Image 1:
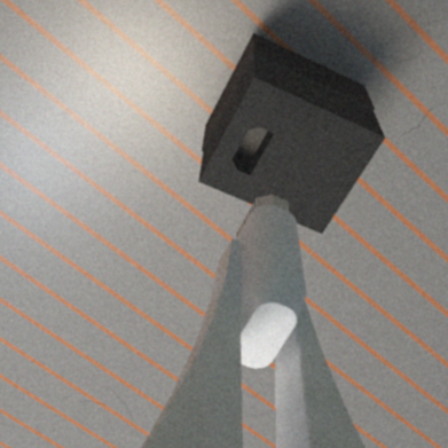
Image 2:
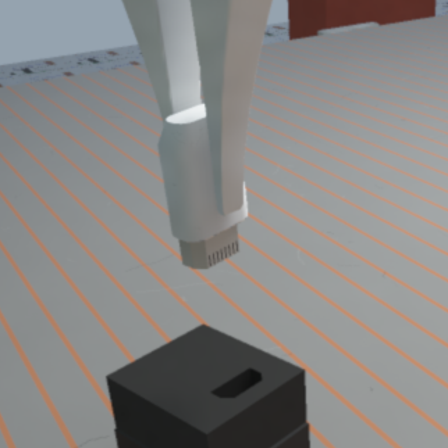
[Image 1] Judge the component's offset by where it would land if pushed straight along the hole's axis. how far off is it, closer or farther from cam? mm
closer, 4.5 mm

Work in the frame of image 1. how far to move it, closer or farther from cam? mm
farther, 4.5 mm

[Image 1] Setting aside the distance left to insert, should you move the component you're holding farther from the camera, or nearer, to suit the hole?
Farther

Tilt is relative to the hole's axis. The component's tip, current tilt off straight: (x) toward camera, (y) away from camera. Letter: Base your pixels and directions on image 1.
y

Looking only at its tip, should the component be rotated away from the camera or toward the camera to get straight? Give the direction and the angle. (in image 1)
Toward the camera, 3°

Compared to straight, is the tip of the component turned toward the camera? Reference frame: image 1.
No

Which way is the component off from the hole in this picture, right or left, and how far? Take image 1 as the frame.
Right, 2.2 mm
